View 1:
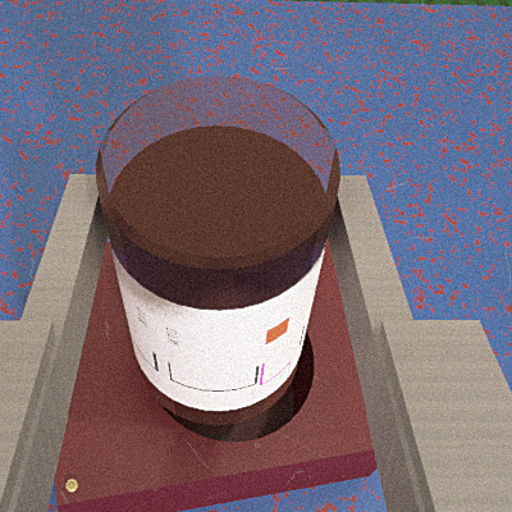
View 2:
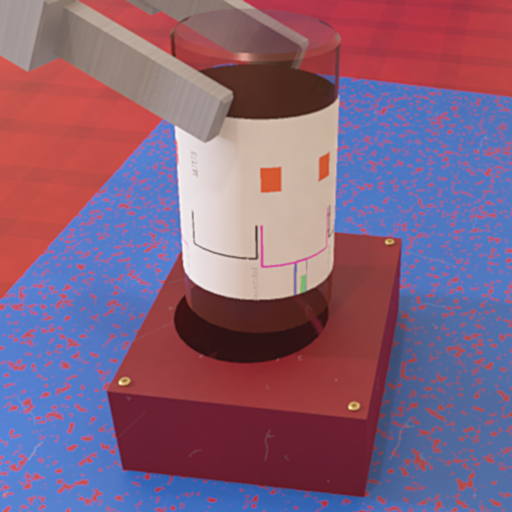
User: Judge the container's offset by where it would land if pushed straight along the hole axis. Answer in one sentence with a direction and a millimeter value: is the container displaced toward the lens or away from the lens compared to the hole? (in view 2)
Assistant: It is displaced 4 mm away from the lens.
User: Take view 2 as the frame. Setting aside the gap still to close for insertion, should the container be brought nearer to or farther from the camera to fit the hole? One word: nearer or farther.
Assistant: nearer
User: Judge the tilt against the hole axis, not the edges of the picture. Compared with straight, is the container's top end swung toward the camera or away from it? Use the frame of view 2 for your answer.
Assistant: The top end is swung away from the camera.
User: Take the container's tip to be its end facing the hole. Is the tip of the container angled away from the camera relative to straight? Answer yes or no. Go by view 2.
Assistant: no
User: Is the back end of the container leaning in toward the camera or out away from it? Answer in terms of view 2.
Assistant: away
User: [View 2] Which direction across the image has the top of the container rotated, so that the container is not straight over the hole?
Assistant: Right
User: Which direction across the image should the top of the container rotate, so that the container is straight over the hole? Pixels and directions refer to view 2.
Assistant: Left
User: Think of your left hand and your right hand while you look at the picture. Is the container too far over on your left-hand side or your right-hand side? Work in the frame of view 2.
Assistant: It's too far over on the right-hand side.
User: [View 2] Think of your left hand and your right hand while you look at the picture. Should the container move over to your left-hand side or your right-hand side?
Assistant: It should move over to the left-hand side.
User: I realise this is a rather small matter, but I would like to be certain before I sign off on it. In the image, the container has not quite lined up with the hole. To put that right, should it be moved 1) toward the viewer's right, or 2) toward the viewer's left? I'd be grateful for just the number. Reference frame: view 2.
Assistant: 2
